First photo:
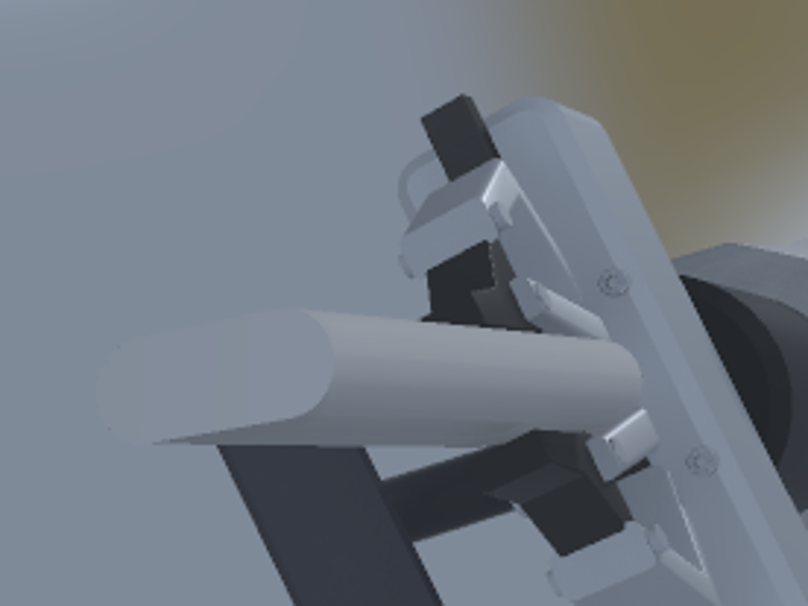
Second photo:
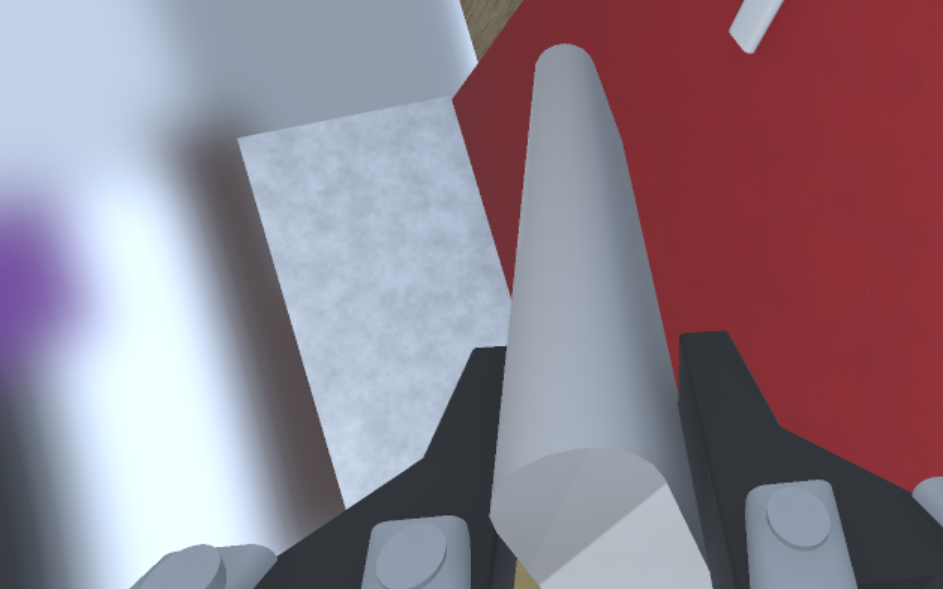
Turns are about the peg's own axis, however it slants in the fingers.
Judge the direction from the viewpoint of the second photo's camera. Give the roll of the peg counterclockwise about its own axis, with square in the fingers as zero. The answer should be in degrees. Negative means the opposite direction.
17

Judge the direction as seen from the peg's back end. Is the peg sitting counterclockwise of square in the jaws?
Yes

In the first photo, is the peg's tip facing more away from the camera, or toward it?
Toward
